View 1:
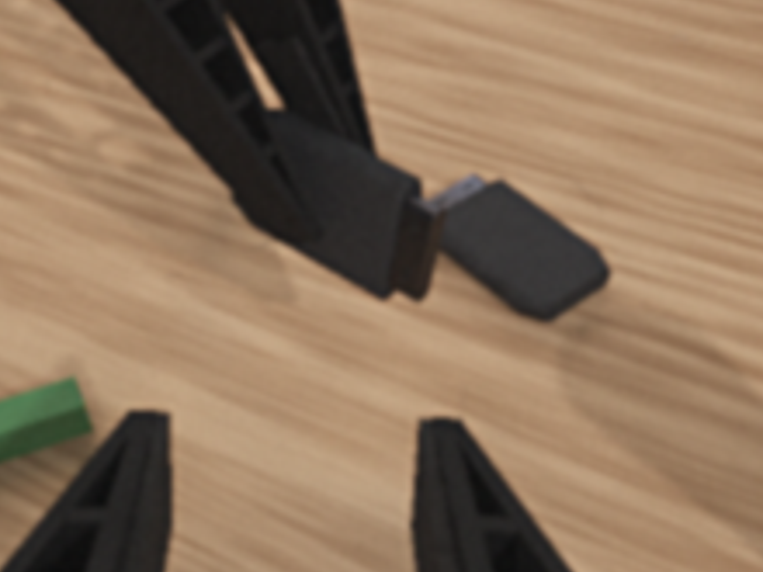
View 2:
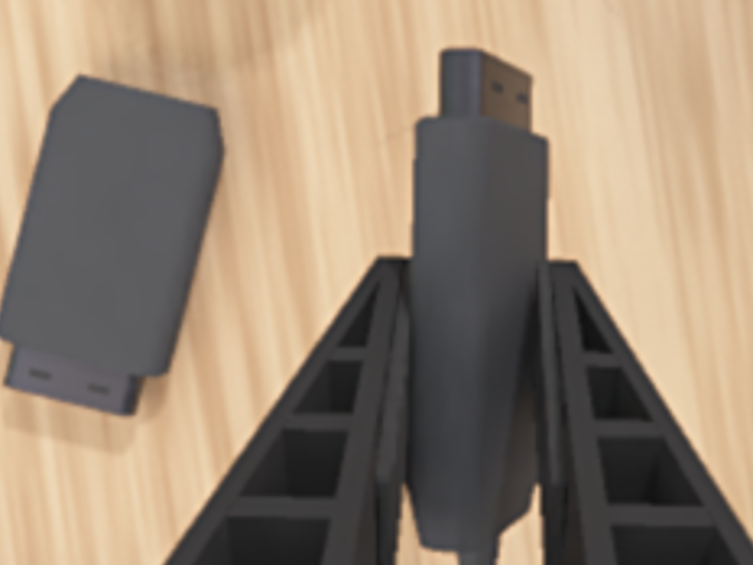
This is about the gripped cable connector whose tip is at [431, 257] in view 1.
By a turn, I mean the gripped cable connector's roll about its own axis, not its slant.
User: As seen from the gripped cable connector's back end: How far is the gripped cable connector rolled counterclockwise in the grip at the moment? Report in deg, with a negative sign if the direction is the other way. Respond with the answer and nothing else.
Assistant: 19
